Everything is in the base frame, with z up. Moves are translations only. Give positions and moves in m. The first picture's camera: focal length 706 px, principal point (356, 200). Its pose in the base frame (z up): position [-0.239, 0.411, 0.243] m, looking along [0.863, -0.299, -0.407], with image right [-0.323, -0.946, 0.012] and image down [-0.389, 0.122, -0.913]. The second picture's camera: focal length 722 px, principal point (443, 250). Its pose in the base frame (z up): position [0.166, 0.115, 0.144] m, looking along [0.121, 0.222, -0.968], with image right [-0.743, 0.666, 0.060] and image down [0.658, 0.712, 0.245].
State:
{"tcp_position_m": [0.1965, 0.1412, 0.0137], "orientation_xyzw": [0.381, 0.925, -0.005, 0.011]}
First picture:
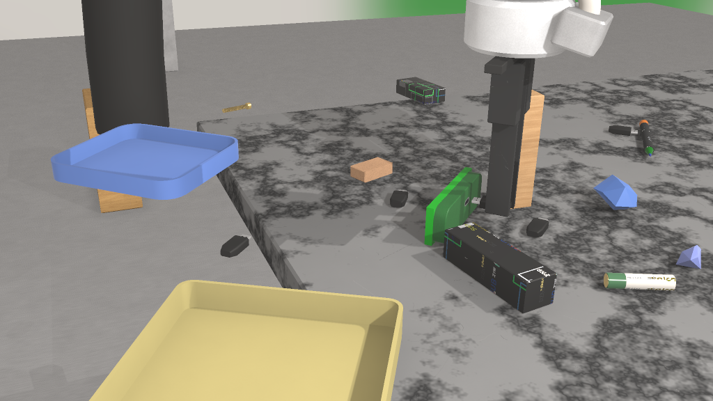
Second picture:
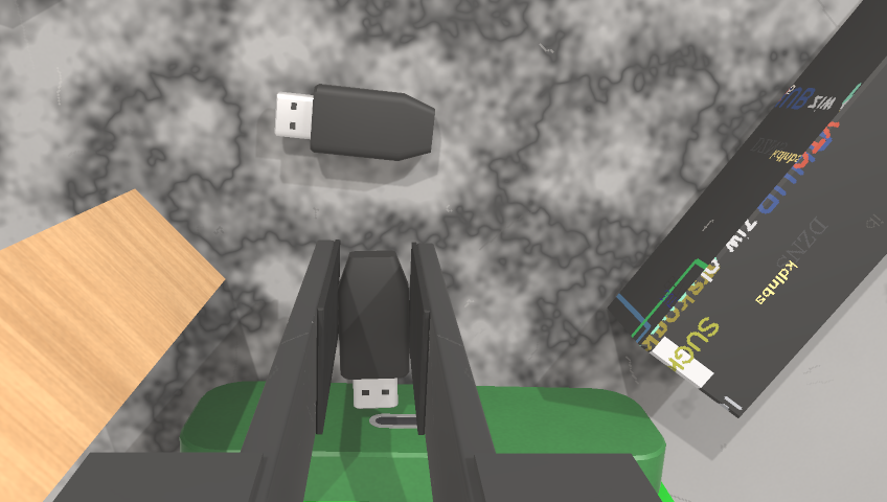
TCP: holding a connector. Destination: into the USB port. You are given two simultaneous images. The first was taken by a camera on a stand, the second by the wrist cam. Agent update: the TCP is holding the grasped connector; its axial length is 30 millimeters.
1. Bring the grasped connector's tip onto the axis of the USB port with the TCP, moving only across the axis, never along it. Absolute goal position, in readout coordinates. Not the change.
[0.1933, 0.1444, 0.0134]
